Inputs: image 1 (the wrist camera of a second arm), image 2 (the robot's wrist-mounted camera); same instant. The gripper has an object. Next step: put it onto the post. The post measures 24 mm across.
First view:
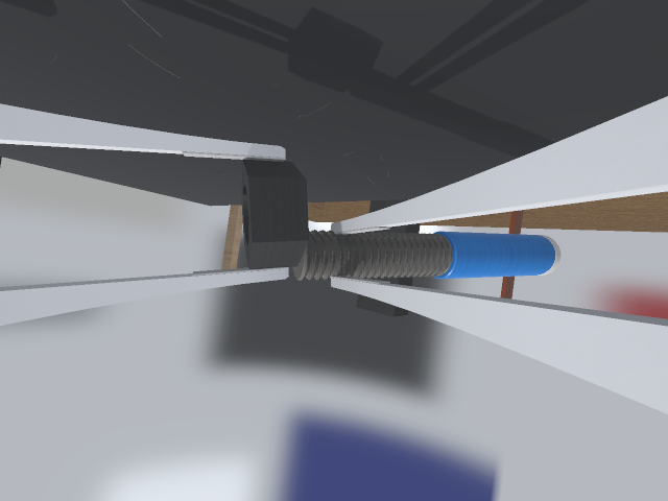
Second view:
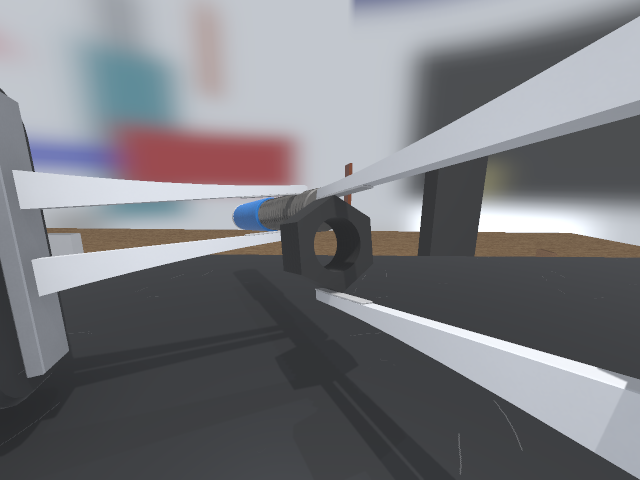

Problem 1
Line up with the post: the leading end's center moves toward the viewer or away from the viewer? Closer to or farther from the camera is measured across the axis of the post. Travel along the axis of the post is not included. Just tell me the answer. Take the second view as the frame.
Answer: away
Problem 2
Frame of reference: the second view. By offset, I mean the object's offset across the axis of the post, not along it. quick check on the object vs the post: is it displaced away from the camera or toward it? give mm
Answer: toward the camera, 5.5 mm
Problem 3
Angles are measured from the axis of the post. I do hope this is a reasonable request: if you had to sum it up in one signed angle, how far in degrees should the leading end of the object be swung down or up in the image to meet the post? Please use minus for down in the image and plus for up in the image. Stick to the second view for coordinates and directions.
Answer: +3°
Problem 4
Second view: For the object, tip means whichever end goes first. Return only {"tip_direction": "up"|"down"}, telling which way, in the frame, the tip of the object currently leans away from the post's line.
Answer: {"tip_direction": "down"}
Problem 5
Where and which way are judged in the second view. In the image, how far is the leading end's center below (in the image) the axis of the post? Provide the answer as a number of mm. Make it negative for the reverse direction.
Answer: +18.0
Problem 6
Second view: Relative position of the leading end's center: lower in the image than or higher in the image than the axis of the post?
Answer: lower
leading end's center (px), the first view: (295, 214)
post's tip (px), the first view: (297, 255)
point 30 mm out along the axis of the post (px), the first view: (227, 255)
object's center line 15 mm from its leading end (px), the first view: (259, 215)
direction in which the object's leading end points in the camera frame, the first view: [0.93, -0.06, 0.36]
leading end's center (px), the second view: (316, 244)
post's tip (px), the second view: (323, 209)
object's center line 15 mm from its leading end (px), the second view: (332, 244)
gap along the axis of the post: 2.7 mm
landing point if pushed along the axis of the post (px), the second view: (314, 243)
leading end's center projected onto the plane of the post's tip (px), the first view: (301, 215)
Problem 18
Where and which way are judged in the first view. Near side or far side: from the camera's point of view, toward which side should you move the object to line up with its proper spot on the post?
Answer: Far side
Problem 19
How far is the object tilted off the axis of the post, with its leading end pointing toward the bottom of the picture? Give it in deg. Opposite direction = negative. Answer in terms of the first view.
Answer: -3
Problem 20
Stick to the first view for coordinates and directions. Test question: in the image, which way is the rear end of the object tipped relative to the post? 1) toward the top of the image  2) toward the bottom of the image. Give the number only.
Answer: 2
